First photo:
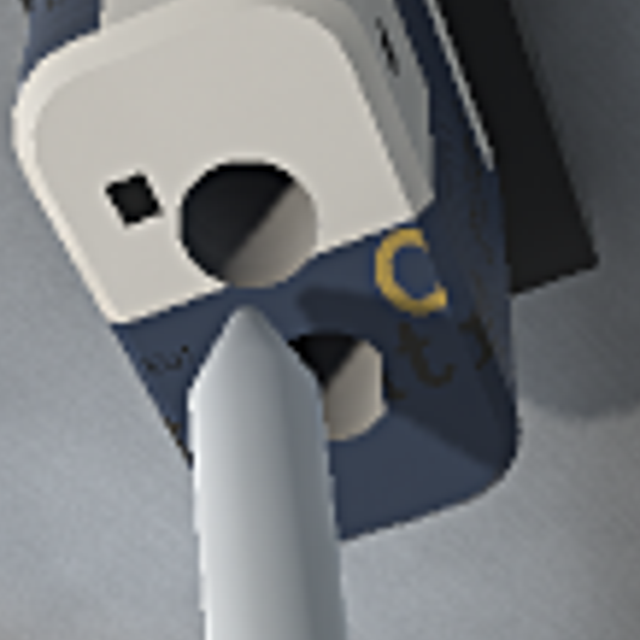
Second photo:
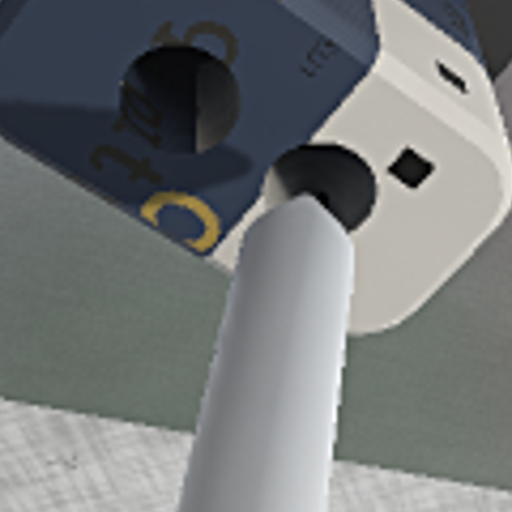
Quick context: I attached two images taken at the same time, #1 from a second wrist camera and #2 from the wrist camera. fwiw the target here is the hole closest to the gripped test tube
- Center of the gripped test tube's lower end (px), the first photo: (247, 319)
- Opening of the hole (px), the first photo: (248, 225)
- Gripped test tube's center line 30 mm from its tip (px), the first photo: (273, 592)
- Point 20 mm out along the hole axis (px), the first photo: (242, 371)
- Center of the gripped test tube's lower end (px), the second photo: (306, 206)
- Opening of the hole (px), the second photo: (320, 192)
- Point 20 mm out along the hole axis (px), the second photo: (332, 304)
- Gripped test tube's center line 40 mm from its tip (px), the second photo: (261, 457)
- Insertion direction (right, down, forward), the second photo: [-0.12, -0.64, 0.76]
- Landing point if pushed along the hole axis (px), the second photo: (302, 165)
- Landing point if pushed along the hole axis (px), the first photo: (249, 264)
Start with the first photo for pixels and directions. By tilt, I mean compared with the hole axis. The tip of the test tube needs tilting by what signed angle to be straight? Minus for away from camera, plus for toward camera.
-6.3°
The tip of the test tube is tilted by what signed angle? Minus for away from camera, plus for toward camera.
+6.3°
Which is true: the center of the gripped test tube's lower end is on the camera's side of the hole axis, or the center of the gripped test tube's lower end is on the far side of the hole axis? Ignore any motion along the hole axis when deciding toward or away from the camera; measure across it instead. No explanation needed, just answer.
Far side
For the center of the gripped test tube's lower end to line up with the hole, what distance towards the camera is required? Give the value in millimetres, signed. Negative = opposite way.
+4
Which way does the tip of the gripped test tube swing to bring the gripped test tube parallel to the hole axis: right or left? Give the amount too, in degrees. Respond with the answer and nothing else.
Right, 5.5°
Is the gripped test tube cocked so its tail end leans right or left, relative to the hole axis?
Right
